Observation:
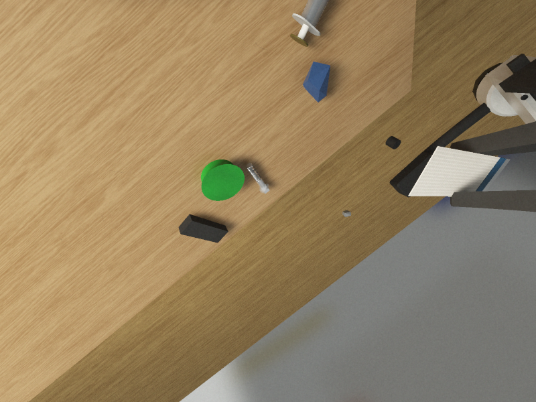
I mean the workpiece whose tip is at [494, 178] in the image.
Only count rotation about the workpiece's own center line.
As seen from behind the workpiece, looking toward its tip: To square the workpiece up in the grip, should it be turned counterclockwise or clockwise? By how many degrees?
31° counterclockwise
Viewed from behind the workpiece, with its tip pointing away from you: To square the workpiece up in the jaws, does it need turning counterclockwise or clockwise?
Counterclockwise
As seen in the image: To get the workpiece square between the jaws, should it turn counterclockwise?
Yes
